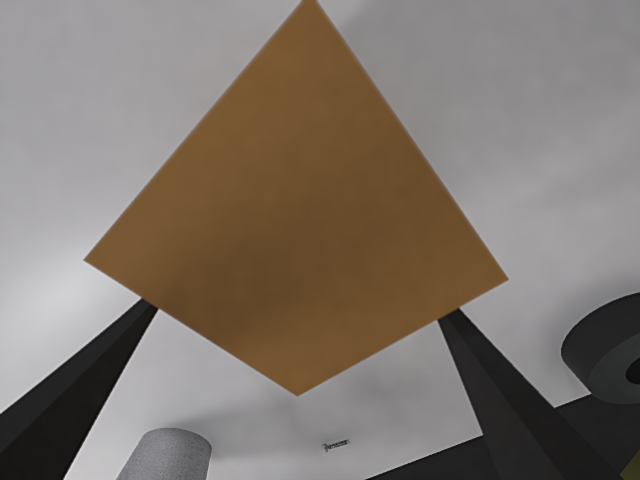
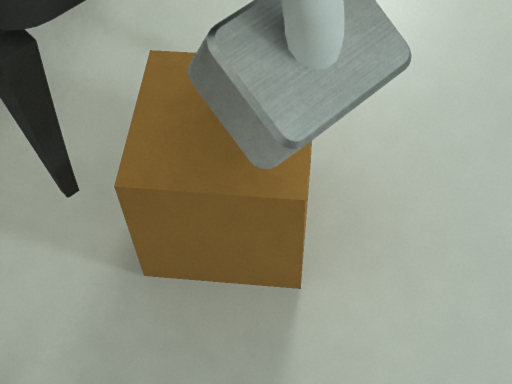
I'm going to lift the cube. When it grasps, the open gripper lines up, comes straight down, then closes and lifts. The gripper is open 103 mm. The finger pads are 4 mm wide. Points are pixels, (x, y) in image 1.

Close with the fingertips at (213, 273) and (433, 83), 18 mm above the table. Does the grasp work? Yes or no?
Yes
